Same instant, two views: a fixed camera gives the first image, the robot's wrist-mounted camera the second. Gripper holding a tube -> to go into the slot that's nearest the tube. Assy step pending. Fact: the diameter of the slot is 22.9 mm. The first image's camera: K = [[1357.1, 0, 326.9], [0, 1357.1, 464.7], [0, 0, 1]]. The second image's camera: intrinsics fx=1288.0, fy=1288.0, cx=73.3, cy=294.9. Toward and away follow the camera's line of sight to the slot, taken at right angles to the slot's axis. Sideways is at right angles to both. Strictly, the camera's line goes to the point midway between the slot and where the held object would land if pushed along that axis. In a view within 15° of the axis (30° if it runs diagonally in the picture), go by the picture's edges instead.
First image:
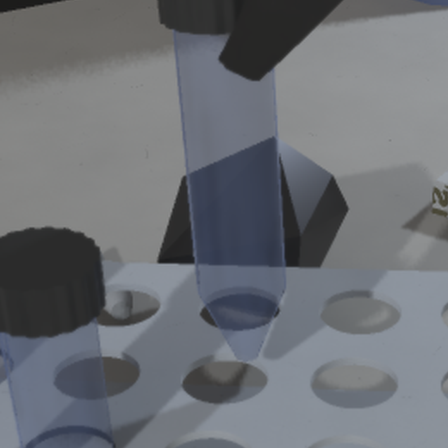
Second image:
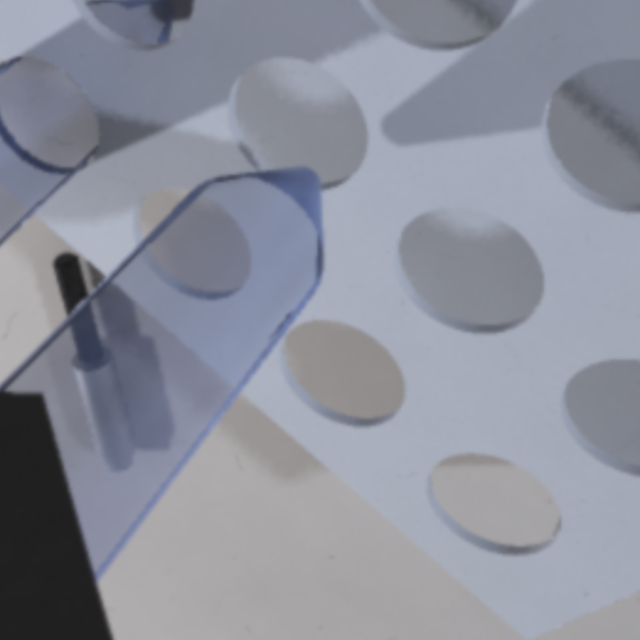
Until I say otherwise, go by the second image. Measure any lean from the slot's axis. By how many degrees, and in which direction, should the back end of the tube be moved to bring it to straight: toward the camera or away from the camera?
4°, away from the camera

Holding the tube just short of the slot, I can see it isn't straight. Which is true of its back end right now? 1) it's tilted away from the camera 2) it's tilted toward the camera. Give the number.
2

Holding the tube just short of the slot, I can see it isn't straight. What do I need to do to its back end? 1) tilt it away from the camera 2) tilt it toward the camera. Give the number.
1

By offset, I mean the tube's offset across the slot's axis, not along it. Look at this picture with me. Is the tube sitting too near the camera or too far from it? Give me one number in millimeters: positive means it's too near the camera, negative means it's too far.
-1 mm

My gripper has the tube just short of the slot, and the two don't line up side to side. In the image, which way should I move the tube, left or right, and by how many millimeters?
Left, 6 mm

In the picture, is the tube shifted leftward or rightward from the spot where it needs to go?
It's shifted rightward.

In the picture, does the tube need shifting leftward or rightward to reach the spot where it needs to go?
It needs shifting leftward.
